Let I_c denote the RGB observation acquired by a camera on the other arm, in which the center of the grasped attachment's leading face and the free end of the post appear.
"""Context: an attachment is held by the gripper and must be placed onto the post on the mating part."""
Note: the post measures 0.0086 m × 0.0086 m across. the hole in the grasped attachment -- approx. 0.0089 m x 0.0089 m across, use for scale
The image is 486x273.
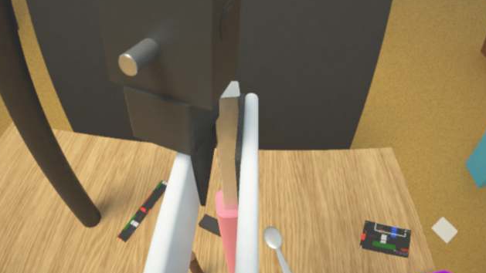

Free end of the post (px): [225, 89]
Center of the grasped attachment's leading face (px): [177, 125]
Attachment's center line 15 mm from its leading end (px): [172, 71]
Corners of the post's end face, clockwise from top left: [211, 82], [237, 81], [240, 96], [211, 98]
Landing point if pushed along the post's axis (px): [180, 138]
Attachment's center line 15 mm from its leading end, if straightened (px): [167, 71]

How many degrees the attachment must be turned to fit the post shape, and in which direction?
23° counterclockwise

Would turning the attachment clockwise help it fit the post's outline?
No.

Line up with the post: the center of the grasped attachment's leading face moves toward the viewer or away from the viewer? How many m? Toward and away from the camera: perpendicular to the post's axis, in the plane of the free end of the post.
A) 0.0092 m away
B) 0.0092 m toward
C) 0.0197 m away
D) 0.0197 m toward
C

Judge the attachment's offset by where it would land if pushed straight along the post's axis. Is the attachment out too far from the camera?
No
